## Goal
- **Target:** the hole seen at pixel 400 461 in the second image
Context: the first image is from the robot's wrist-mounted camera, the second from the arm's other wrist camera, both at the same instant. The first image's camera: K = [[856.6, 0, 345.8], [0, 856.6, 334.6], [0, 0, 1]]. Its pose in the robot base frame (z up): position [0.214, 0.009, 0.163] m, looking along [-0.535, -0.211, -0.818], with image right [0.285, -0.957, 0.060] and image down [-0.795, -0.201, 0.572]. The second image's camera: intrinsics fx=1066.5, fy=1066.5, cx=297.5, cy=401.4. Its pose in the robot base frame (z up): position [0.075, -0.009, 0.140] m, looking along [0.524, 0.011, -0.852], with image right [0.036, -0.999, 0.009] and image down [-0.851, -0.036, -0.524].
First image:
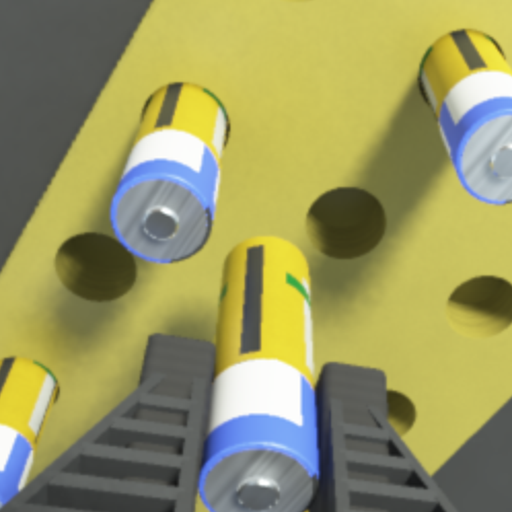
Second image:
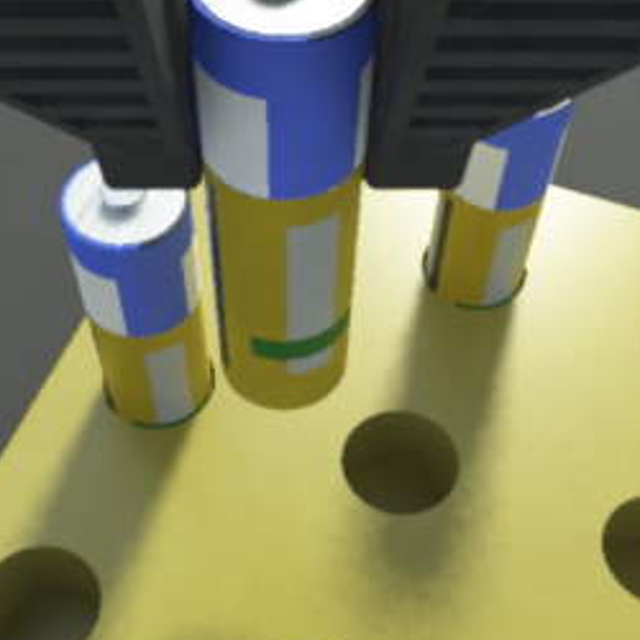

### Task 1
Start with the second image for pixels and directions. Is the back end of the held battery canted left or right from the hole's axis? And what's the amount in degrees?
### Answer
0.0°
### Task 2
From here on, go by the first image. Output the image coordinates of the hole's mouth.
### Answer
x=345, y=223
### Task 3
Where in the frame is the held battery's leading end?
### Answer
x=265, y=273
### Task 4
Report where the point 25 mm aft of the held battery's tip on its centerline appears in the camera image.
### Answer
x=262, y=363
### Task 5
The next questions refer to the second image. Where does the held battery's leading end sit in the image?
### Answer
x=283, y=358
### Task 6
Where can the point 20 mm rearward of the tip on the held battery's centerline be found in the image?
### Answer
x=283, y=242
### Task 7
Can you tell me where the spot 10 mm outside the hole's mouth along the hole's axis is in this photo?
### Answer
x=407, y=423
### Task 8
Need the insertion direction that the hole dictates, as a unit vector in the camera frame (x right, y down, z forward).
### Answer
[-0.01, 0.52, 0.85]
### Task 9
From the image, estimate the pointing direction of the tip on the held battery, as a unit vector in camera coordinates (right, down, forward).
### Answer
[-0.01, 0.52, 0.85]
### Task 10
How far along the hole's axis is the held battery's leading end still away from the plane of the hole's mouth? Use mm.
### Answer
24 mm
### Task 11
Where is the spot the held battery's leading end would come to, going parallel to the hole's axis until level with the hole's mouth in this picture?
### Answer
x=284, y=460
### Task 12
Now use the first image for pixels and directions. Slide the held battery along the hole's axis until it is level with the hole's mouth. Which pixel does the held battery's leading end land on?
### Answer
x=267, y=207
